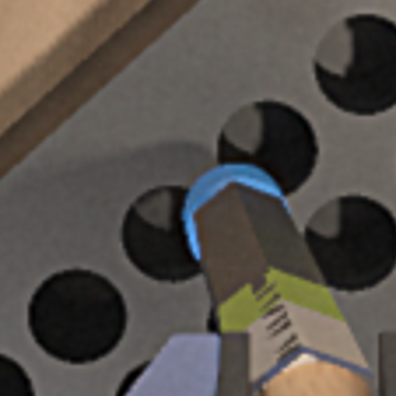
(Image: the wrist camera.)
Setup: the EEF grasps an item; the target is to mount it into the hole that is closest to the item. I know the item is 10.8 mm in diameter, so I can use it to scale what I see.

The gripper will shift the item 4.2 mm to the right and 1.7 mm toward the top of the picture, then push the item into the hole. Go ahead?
No. Swing the item's rear end 3° to the left and 3° toward the bottom of the picture, pivoting on its leading end. Then make that move, and push it straight in.
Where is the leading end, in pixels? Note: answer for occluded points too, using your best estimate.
[234, 212]
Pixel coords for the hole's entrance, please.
[267, 150]
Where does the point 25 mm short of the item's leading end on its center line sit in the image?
[252, 260]
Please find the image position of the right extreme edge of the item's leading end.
[274, 211]
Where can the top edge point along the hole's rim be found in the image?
[267, 100]
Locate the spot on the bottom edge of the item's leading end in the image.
[234, 252]
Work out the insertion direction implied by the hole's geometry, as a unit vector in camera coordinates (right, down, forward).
[-0.04, -0.30, 0.95]
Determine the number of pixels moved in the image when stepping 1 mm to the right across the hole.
8.5
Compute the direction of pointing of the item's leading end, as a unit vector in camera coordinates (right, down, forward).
[-0.10, -0.24, 0.97]
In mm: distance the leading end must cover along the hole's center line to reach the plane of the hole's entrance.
Hard to tell from nearly end-on: probably 17 to 43 mm. A look from the side would settle it.
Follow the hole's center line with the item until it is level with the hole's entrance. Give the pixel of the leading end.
[231, 165]
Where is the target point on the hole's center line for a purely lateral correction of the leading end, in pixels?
[273, 196]
